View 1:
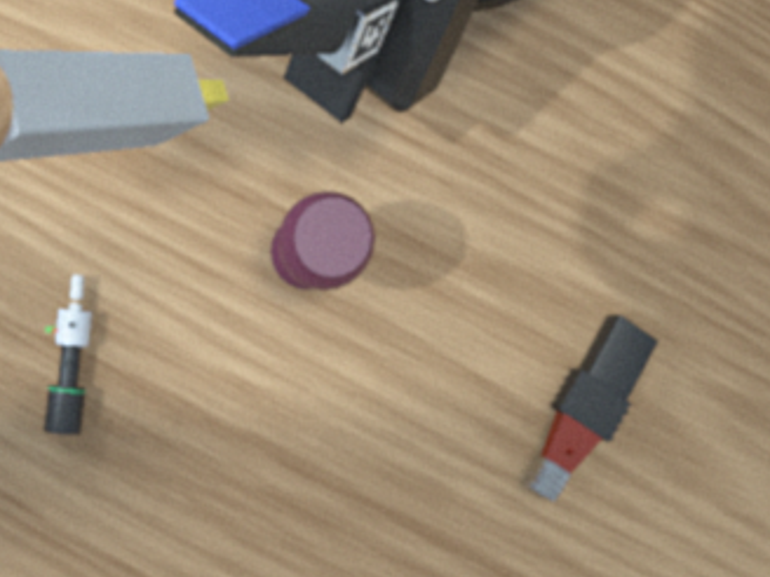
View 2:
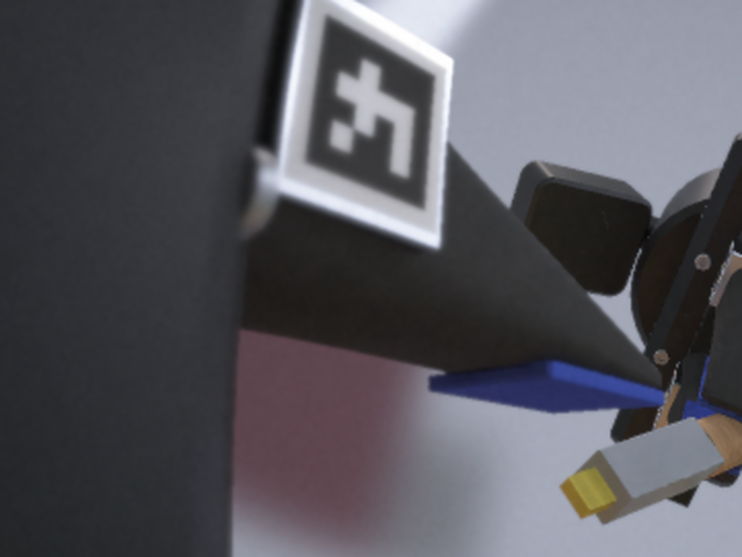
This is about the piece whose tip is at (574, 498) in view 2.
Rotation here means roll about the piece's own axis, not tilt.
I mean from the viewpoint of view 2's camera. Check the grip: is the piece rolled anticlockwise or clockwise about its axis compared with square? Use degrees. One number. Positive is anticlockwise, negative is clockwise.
-19
